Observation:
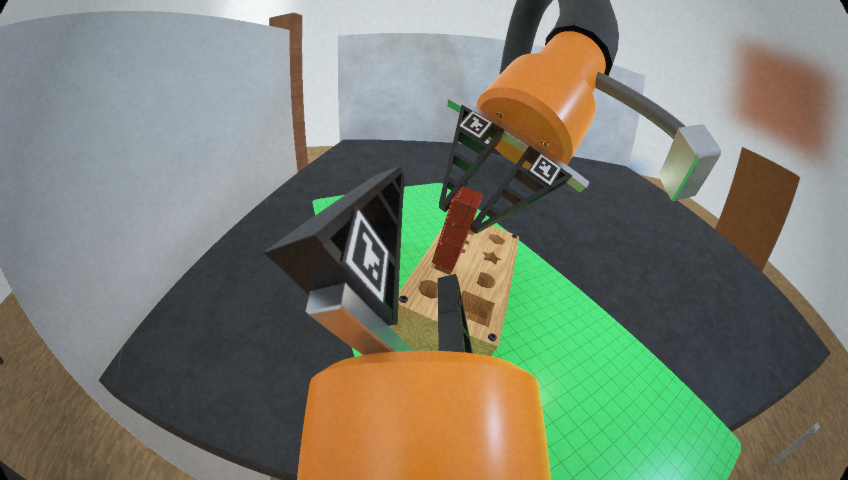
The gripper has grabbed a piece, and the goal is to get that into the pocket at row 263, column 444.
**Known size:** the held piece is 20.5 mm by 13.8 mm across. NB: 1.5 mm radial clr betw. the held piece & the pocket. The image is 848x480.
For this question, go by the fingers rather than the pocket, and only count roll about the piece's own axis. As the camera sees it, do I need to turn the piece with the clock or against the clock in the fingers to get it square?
with
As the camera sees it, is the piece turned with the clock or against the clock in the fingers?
against
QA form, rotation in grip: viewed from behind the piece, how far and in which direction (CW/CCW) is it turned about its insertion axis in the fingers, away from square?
8° CCW
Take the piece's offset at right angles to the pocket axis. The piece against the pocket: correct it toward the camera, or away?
away
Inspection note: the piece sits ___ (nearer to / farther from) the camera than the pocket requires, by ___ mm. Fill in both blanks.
Nearer to, 44.4 mm
